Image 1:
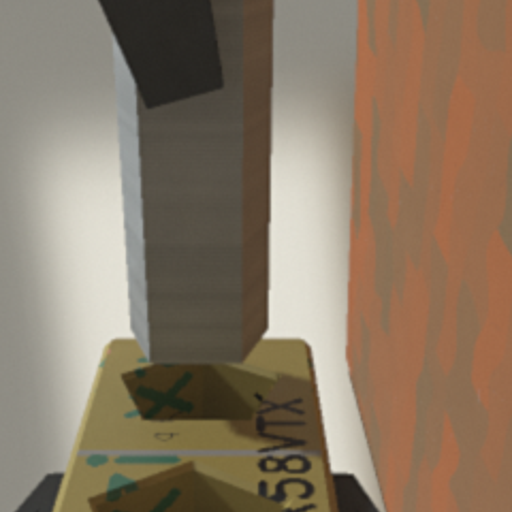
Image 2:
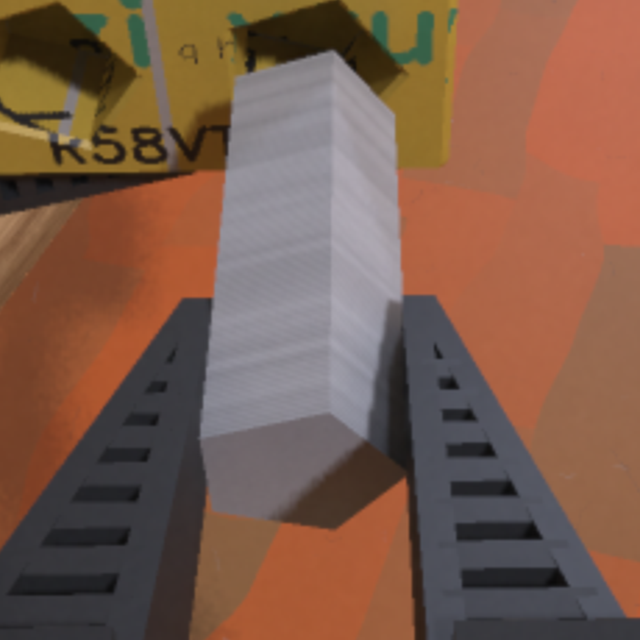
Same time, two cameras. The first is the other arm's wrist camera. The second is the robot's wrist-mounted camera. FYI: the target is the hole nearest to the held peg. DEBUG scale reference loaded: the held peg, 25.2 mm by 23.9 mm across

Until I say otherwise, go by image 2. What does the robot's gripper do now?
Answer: It's lined up and straight, so guide it straight in.

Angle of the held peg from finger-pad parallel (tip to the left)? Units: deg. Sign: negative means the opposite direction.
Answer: 0
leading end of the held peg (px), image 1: x=198, y=338
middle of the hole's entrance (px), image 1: x=199, y=386
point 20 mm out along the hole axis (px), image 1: x=197, y=282
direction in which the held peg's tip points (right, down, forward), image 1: [0.00, 0.88, 0.48]
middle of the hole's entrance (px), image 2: x=310, y=76
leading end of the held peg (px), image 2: x=308, y=115
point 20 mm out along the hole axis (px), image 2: x=307, y=162
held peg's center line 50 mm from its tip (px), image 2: x=300, y=376
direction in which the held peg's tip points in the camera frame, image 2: [-0.01, -0.72, 0.70]
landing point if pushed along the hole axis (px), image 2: x=310, y=76
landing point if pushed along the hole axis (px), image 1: x=199, y=386
